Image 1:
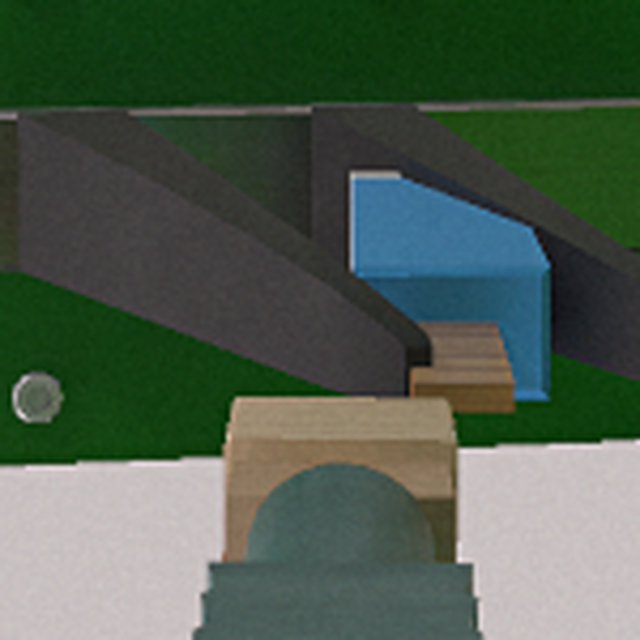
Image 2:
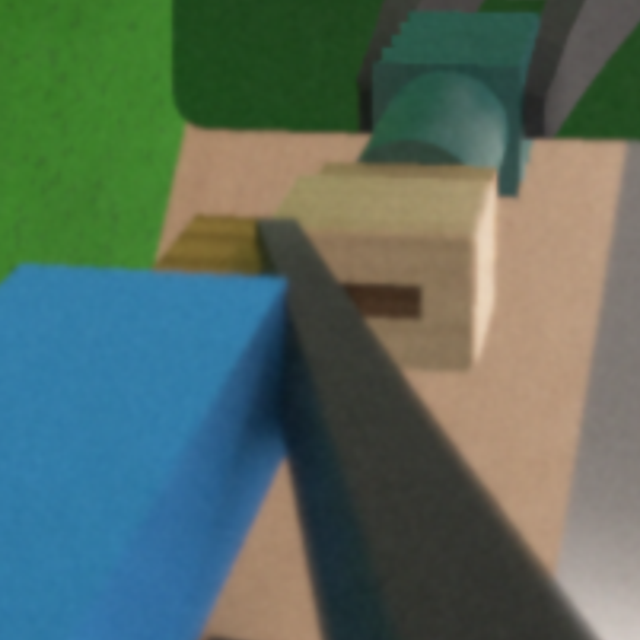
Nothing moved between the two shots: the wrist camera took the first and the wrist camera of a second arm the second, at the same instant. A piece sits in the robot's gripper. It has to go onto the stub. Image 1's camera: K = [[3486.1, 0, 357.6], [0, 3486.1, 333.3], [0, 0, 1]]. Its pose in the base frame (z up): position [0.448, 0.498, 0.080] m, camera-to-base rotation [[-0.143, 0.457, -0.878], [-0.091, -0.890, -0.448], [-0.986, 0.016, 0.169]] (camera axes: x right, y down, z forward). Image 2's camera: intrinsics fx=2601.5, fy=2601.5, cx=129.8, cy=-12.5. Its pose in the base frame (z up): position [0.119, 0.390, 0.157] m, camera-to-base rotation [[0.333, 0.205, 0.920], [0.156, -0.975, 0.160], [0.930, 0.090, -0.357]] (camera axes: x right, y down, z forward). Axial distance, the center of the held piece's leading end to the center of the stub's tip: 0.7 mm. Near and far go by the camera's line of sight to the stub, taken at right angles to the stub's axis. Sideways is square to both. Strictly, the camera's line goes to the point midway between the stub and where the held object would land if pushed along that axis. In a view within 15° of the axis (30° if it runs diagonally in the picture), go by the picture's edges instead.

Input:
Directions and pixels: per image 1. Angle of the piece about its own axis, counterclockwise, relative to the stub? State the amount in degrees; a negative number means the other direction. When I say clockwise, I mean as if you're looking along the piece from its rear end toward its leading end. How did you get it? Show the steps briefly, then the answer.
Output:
Across its leading end, its midline runs from [232, 466] to [450, 469]
Matched to the stub, that would run from [232, 468] to [450, 468]
So it's rolled about 1° clockwise
Answer: -1

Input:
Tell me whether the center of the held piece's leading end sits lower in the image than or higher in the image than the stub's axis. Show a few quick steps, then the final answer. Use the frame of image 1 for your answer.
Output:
Leading end at [341, 468], stub at [464, 397]
Gap along the axis ≈ 0.7 mm
Pushed straight on, it lands at [341, 466]
Its miss has a component of 68.7 px toward the bottom of the picture
Scale that way ≈ 16.62 px/mm
Offset = 68.7 / 16.62 = 4.1 mm
Answer: Lower
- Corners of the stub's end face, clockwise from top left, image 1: [414, 383], [515, 383], [515, 411], [414, 411]
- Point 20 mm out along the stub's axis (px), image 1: [476, 455]
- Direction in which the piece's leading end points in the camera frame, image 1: [0.00, -0.14, 0.99]
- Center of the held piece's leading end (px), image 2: [367, 300]
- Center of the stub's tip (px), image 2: [245, 229]
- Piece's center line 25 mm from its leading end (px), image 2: [410, 208]
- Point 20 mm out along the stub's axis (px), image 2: [293, 162]
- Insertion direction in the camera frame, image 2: [-0.21, 0.14, -0.97]
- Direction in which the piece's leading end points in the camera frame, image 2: [-0.21, 0.14, -0.97]
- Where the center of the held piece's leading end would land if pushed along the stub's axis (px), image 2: [366, 303]

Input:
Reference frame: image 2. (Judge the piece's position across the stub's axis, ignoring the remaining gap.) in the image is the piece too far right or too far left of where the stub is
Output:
too far right
